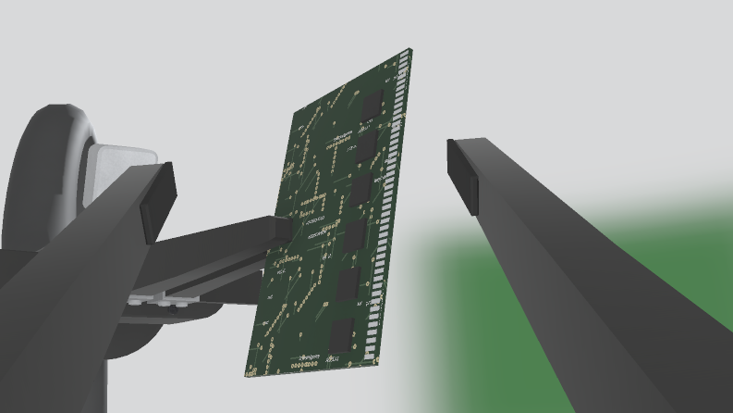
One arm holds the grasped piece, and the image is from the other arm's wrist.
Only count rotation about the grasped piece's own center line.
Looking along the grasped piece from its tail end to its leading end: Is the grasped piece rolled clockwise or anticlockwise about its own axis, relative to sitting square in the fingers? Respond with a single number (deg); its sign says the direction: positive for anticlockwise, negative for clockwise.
12
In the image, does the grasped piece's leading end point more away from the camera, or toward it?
toward
